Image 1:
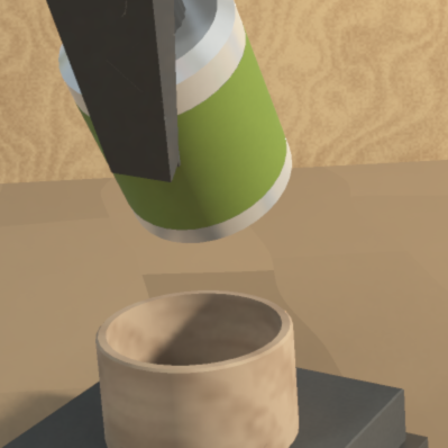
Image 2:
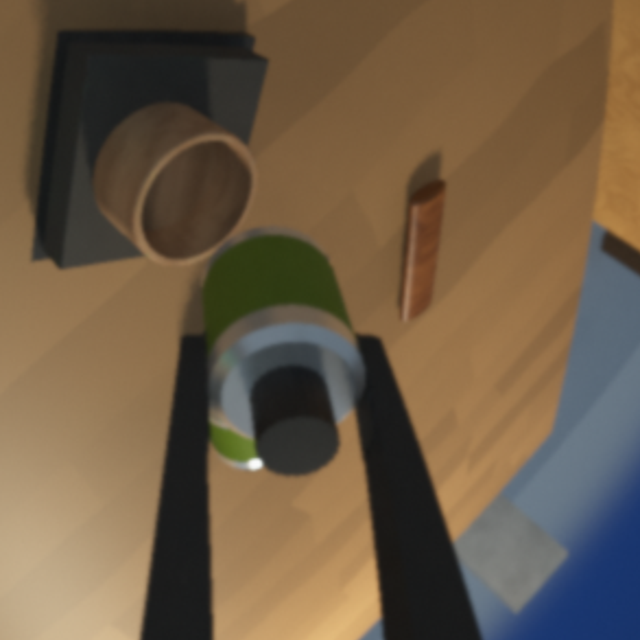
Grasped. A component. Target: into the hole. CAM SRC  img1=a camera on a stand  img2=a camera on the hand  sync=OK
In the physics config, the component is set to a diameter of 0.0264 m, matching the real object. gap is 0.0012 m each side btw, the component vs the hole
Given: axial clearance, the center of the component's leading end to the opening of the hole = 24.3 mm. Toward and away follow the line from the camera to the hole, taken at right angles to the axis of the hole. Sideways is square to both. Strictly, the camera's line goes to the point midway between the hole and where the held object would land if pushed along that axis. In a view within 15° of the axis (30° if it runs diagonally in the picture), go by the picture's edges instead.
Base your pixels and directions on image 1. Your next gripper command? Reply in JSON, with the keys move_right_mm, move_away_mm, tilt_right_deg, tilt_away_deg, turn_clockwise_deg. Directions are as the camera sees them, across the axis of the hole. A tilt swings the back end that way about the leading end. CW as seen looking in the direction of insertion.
{"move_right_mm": -5.0, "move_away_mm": 1.7, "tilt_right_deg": 15, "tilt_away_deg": 29, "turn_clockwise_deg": 0}

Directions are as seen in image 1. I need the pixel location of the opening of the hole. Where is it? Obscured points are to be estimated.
(193, 327)

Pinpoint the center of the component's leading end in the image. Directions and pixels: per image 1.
(213, 185)

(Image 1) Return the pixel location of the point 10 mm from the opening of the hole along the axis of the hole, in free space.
(189, 269)

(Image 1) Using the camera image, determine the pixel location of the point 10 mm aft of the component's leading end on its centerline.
(194, 142)

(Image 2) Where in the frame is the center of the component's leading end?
(267, 278)

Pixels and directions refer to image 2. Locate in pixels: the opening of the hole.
(198, 201)

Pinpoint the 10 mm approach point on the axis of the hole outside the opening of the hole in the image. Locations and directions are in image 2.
(225, 223)

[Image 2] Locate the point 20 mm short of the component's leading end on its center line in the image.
(279, 340)

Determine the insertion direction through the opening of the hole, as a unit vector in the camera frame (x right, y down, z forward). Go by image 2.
[-0.52, -0.59, 0.61]

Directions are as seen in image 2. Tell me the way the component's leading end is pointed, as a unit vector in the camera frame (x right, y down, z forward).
[0.01, -0.65, 0.76]

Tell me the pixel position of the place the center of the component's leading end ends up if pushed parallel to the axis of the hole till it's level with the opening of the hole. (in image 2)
(199, 221)

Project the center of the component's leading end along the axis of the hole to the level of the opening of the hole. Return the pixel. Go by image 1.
(224, 328)

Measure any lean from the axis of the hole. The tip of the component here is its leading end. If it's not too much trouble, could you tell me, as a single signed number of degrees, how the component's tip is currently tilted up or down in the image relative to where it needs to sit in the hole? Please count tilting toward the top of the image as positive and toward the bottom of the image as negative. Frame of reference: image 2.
+20°

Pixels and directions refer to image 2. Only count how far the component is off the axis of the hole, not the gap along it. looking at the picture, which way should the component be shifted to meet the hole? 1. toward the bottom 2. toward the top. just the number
2

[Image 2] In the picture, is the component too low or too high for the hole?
It's too low in the picture.
